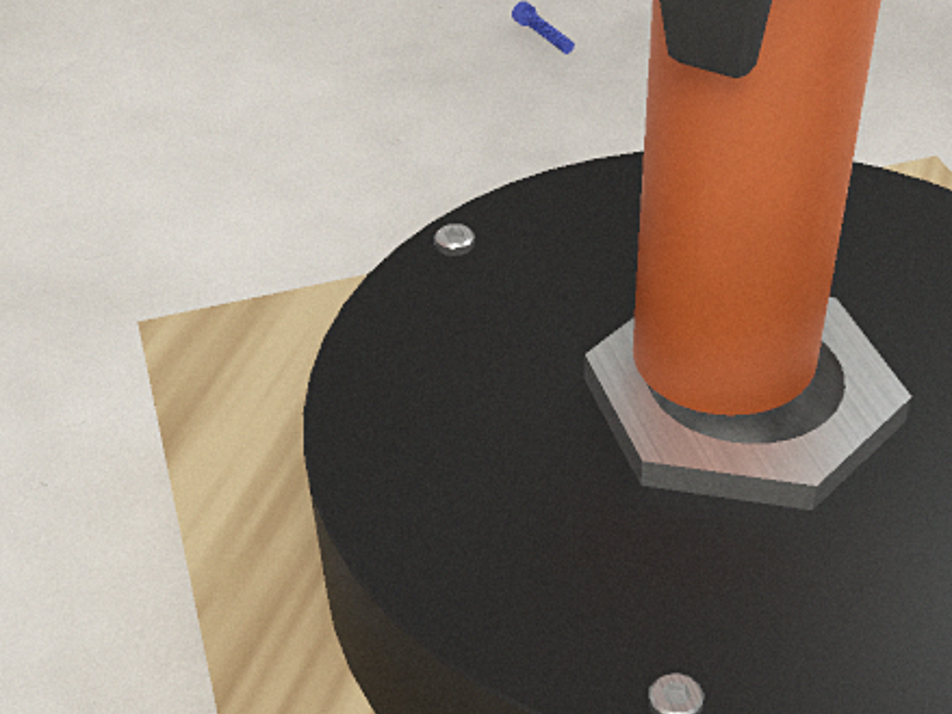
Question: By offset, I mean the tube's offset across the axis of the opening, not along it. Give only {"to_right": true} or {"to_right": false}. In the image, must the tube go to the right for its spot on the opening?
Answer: {"to_right": true}
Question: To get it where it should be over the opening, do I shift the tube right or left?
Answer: right
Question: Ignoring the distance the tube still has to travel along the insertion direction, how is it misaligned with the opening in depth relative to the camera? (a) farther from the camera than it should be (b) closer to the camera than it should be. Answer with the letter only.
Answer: a
